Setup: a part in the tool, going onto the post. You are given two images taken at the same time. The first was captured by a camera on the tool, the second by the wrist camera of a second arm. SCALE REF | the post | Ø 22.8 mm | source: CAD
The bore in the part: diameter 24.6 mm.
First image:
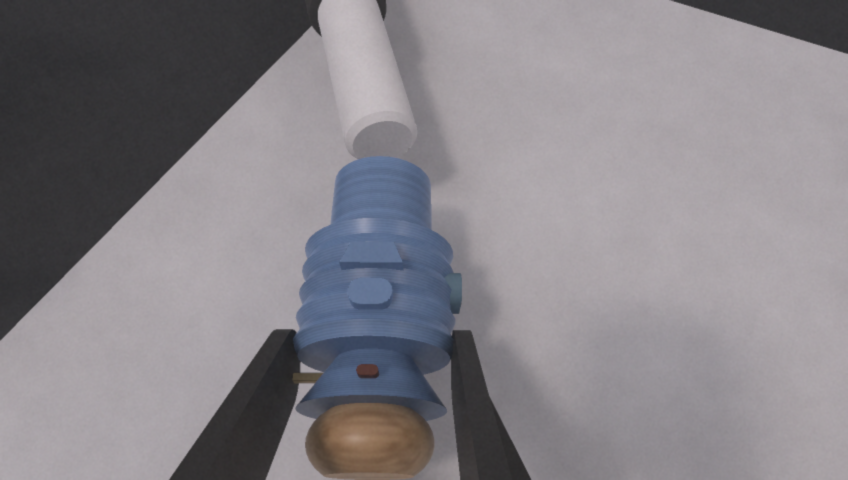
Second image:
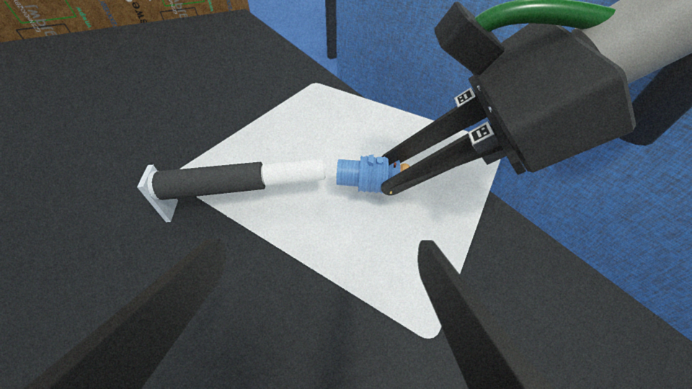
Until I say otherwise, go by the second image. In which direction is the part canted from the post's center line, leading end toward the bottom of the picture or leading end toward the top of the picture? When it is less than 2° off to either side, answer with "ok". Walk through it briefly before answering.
Leading end at (337, 172)
50 mm back along its center line: (383, 175)
If it were straight, that would be at (382, 167)
The difference has a component of 7.7 px toward the bottom of the picture
At about 0.91 px/mm, that's 7.7 / 0.91 = 8.5 mm
Its back end leans asin(8.5 / 50) = 10° that way, so its leading end points toward the top of the picture
So: Up
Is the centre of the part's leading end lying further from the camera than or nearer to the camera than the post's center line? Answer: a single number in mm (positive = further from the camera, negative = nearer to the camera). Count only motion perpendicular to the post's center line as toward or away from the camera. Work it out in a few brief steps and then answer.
The second image: leading end at (337, 172), post at (324, 169)
The first image: leading end at (383, 186), post at (382, 143)
Let g be the gap along the axis, d the offset away from the second image's camera, and s the offset downward in the second image
s ≈ 4.4 mm
In the second image it looks 13.5 mm out along the axis: 1.0 g - 0.05 d = 13.5
In the first image it looks -3.2 mm across the axis (right is positive): 0.64 d - 0.77 s = -3.2
Solving: g = 13.5 mm, d = 0.3 mm
So: 0.3
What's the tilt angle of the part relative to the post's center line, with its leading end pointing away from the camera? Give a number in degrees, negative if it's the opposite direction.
10
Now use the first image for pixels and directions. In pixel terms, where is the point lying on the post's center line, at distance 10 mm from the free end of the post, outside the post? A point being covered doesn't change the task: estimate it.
(389, 168)
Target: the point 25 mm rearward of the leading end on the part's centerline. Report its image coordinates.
(379, 260)
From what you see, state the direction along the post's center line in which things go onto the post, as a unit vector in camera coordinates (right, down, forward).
[-0.24, -0.84, 0.48]
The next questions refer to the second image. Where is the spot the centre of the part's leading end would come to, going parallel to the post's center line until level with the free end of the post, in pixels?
(325, 173)
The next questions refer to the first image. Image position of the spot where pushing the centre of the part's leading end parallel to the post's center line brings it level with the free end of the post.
(374, 151)
